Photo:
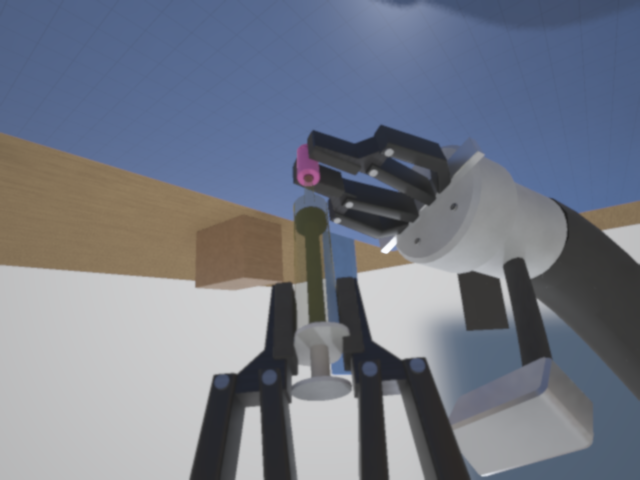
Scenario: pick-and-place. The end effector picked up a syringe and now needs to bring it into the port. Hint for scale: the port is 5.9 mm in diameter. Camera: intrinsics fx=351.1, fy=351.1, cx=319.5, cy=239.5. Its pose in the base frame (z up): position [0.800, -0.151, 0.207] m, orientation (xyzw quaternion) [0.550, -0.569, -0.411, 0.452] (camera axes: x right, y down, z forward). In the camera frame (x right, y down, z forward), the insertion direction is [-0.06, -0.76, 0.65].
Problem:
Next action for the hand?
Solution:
It's lined up and straight, so push it straight in.

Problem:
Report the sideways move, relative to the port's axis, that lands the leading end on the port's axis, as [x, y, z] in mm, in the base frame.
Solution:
[0.0, -0.2, 0.0]

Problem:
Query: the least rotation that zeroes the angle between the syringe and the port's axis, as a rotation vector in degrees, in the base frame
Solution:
[0, 0, 0]

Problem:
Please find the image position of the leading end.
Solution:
(308, 178)

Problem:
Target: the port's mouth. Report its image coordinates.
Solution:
(308, 178)

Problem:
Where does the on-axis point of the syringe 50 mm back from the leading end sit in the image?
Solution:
(312, 250)

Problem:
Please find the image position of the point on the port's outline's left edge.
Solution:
(303, 178)

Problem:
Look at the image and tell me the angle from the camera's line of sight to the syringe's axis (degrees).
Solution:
39 degrees

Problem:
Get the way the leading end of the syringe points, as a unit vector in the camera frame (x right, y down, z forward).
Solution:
[-0.06, -0.76, 0.65]

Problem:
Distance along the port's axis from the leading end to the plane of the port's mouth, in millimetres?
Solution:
0.2 mm

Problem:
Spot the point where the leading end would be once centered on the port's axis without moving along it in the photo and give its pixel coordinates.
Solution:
(308, 178)

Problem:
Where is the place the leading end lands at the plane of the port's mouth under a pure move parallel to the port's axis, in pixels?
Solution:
(308, 178)
